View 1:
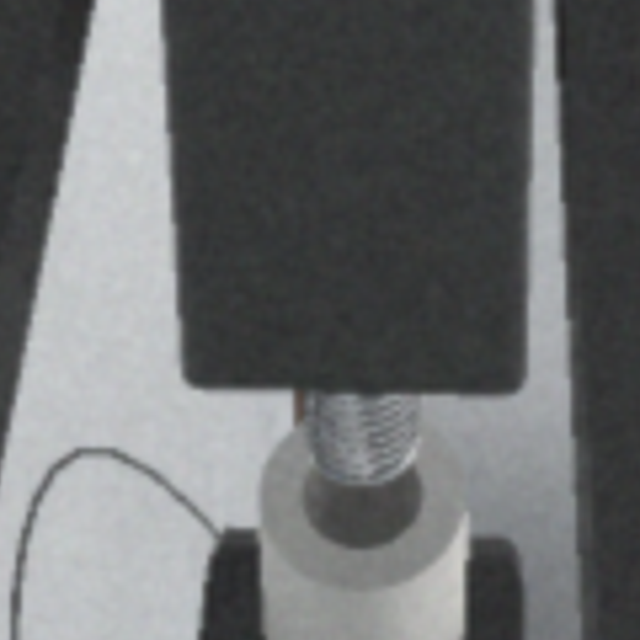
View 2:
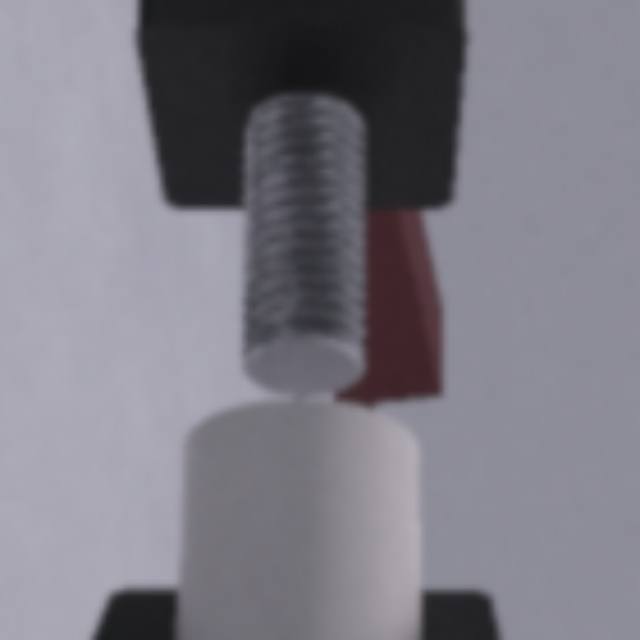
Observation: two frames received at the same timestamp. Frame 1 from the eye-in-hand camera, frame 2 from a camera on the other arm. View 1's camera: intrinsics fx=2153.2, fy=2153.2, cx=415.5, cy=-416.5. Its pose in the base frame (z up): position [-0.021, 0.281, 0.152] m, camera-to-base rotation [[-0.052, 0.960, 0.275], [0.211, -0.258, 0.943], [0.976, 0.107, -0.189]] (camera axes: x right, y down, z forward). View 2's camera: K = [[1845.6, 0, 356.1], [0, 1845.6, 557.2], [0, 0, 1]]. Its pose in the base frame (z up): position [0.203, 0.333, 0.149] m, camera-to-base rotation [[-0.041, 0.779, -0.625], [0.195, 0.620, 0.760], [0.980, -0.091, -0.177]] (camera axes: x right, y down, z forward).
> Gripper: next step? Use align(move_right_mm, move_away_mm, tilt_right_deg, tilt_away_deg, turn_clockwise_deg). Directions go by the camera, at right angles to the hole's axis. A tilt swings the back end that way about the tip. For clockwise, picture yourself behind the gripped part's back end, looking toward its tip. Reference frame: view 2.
align(-0.1, -0.3, 0, 0, 0)
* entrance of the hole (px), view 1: (362, 493)
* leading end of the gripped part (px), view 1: (362, 437)
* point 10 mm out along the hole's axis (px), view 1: (361, 420)
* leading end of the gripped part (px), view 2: (302, 370)
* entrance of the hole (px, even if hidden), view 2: (300, 452)
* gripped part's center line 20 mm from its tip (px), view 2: (304, 158)
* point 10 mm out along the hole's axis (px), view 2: (301, 339)
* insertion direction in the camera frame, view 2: [0.00, 0.93, -0.38]
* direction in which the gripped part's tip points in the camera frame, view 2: [0.00, 0.93, -0.38]
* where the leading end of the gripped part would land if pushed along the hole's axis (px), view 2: (302, 454)
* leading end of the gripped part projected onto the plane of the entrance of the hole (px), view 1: (363, 490)
